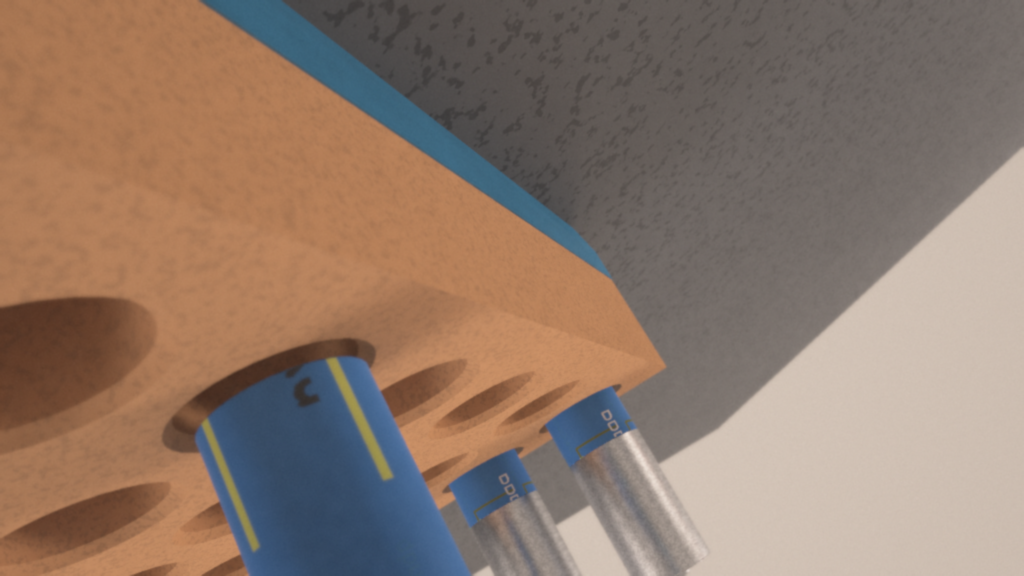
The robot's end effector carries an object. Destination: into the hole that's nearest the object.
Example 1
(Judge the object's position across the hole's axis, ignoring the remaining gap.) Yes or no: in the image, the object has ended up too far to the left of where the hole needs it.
No
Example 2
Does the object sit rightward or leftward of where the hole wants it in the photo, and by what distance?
Rightward, 0.8 mm
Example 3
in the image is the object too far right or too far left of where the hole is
too far right
